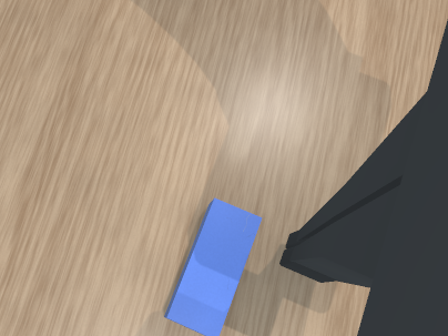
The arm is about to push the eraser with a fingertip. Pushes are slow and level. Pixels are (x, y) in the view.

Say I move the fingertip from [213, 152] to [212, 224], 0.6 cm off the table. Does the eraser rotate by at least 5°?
No.

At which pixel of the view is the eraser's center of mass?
[212, 267]

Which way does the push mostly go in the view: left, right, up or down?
down
